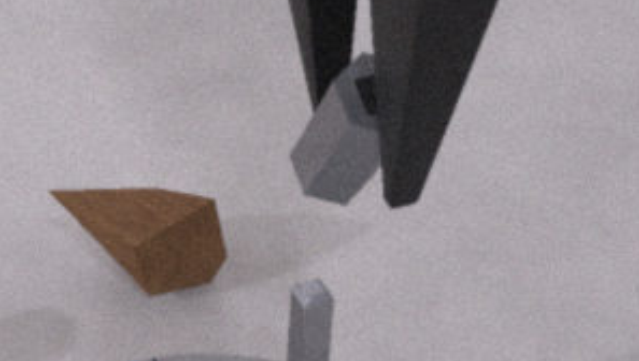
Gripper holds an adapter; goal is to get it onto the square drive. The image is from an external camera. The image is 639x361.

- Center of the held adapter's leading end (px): (330, 167)
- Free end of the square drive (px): (313, 288)
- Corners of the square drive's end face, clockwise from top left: (295, 282), (319, 275), (331, 293), (306, 300)
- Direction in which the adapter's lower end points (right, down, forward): [-0.17, 0.46, 0.87]
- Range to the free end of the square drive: 31.1 cm
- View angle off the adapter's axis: 27.1 deg
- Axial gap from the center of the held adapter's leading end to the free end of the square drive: 31.9 mm
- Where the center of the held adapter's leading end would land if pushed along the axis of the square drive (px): (319, 297)

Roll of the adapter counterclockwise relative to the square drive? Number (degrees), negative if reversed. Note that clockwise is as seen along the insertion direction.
-1.1

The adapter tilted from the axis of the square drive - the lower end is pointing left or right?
Left

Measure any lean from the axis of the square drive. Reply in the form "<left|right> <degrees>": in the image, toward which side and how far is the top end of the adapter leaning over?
right 12.6

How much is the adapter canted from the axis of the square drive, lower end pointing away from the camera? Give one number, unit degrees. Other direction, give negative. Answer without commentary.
26.5

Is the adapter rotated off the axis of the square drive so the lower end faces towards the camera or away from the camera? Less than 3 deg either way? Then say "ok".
Away

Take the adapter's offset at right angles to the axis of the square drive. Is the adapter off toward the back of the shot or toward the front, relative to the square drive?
Toward the front

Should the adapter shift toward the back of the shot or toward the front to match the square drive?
Toward the back
